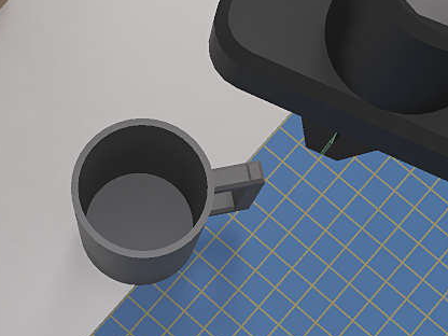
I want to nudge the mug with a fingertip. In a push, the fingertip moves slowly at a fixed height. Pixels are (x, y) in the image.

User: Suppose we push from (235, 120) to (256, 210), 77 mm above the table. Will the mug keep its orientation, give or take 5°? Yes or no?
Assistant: No
